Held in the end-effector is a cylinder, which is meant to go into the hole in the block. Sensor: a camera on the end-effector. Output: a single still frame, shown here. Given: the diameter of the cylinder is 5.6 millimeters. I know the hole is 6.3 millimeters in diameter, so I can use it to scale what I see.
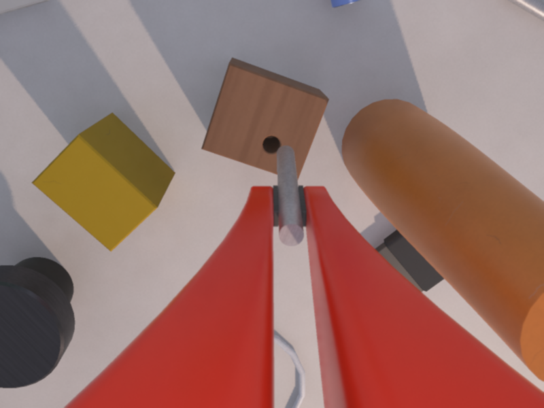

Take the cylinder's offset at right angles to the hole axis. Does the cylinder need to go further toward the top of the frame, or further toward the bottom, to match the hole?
Further toward the bottom
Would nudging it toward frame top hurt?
Yes
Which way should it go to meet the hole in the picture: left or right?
Left
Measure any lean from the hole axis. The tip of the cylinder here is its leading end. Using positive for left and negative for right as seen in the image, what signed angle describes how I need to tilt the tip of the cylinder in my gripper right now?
2°
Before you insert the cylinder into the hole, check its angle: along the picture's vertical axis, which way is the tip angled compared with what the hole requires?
Up
